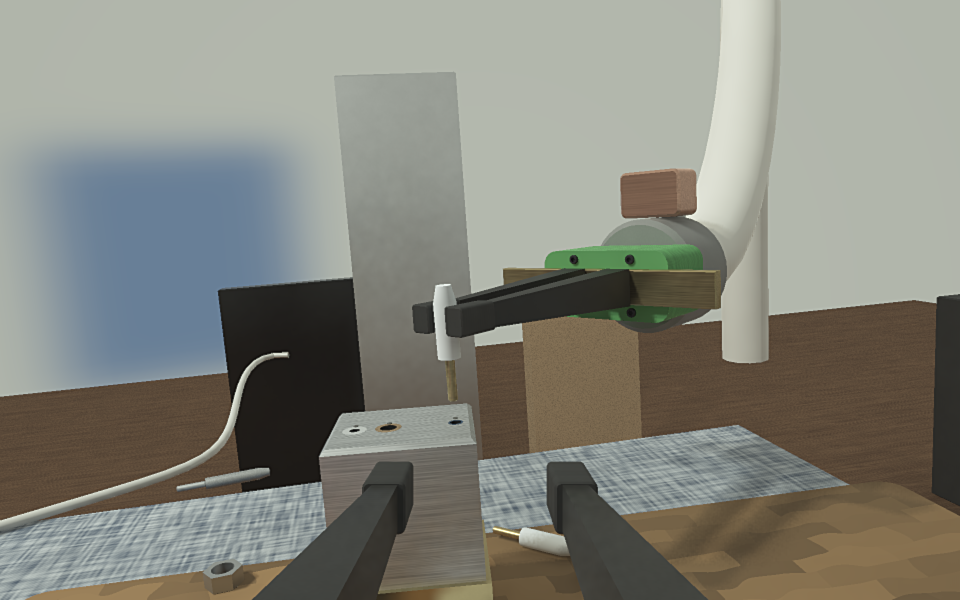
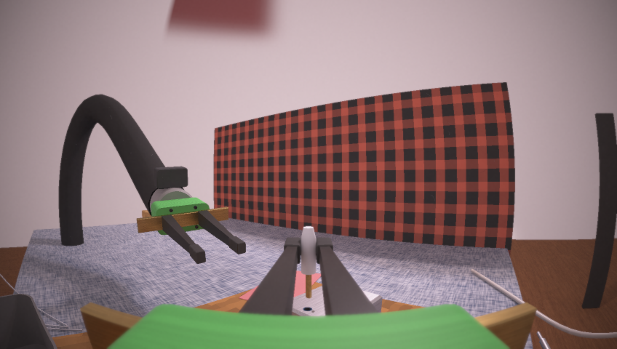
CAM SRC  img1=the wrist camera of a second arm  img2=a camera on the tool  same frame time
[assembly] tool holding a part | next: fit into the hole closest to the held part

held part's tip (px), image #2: (308, 297)
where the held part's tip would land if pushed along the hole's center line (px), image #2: (308, 309)
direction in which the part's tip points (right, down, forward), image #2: [0.00, 1.00, -0.03]
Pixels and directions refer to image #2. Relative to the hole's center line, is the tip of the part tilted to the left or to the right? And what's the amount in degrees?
0°
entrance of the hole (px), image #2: (307, 309)
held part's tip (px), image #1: (453, 400)
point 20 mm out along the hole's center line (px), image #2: (307, 282)
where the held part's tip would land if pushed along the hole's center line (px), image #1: (454, 421)
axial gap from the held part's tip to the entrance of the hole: 9.0 mm
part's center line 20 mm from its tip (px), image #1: (449, 352)
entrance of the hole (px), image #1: (455, 422)
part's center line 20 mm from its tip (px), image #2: (308, 269)
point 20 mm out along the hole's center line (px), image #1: (452, 374)
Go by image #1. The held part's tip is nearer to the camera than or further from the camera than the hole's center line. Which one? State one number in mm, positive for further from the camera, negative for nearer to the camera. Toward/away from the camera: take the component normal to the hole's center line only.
0.8
